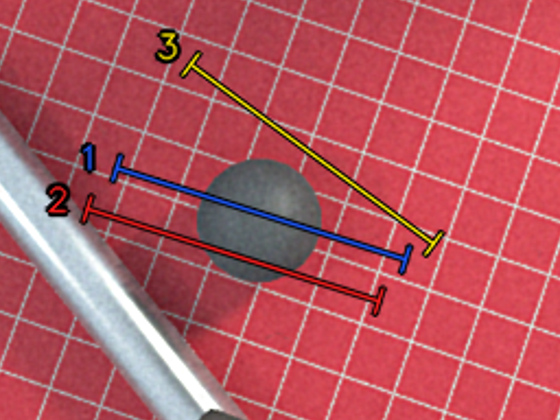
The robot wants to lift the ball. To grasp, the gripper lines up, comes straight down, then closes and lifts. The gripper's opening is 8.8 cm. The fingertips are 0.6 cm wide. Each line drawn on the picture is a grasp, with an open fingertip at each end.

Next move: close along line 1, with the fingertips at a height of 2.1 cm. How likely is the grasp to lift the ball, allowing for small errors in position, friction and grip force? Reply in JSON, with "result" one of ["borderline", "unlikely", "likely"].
{"result": "likely"}
